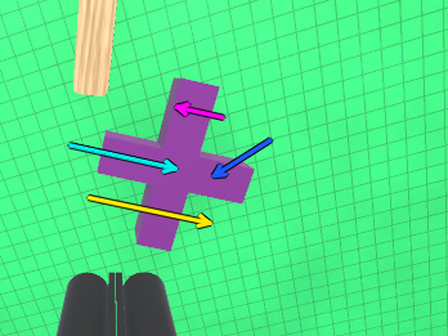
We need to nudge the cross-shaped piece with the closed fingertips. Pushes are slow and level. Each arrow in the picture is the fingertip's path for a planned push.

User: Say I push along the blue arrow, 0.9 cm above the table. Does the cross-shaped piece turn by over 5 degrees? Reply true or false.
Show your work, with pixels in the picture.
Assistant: The push goes from (270, 140) to (214, 175).
In the picture, it goes mostly left.
The center of mass is at (172, 166).
The push's line passes below the center of mass.
Pushing left, below the center of mass, turns it clockwise.
Answer: true
